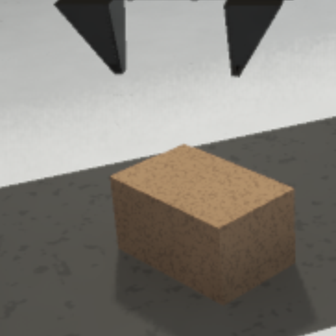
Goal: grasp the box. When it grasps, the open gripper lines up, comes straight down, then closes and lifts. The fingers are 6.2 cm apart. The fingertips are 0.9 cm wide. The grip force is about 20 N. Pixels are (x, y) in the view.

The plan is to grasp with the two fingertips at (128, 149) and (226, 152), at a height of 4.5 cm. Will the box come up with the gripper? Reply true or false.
false
